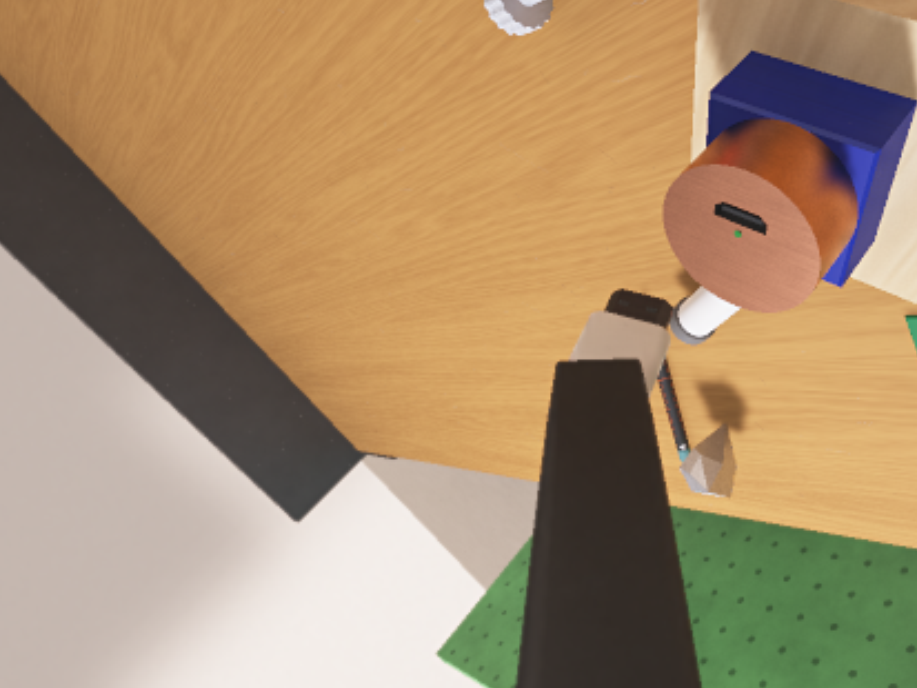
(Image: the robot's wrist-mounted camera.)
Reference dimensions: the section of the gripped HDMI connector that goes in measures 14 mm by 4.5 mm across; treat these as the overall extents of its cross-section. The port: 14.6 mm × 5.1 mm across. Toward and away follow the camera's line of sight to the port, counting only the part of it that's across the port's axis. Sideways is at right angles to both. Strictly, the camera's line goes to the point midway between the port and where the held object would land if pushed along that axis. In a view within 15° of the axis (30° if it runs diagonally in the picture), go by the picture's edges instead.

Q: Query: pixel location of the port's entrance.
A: (740, 216)
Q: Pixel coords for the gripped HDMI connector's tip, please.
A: (642, 300)
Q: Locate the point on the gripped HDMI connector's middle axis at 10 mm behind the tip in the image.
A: (629, 332)
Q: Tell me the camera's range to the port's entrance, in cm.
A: 19.1 cm
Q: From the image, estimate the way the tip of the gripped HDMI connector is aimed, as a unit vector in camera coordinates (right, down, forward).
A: [0.32, -0.75, 0.58]
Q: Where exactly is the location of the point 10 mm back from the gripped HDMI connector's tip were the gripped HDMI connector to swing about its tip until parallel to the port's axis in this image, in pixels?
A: (617, 329)
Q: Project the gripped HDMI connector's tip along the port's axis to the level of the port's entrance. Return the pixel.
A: (728, 204)
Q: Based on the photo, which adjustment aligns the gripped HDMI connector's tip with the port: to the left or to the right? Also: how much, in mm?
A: 4.2 mm right
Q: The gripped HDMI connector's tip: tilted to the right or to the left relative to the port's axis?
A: left
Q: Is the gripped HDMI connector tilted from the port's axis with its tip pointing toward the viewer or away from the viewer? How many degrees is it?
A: 10° away
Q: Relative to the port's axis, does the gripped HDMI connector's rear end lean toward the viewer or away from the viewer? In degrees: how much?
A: 10° toward
